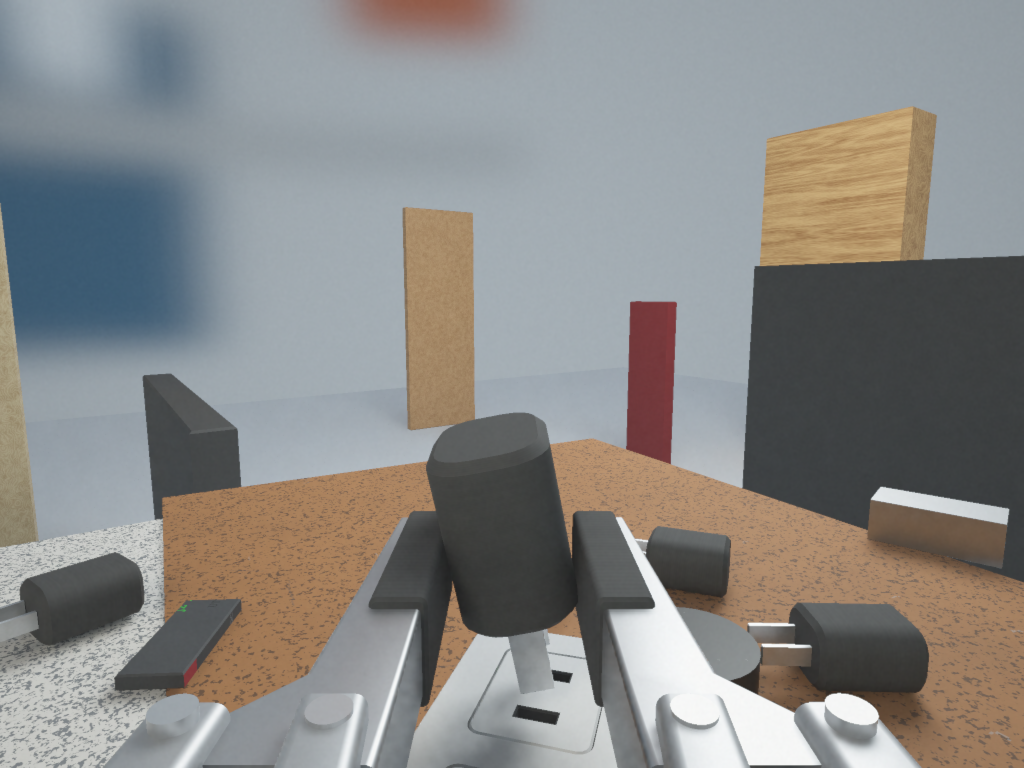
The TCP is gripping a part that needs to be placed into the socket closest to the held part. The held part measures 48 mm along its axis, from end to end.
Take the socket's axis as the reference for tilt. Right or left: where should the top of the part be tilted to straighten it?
right
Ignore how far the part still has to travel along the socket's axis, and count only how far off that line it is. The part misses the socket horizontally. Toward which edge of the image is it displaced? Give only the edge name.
left
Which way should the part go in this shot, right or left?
It should go right.
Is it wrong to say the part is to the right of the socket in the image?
Yes
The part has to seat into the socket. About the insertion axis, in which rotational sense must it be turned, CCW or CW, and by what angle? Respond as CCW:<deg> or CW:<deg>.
CW:16
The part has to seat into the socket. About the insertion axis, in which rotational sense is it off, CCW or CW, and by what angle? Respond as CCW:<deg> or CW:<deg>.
CCW:16
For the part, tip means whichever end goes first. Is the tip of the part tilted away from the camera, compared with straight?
Yes
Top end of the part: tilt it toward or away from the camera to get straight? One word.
away
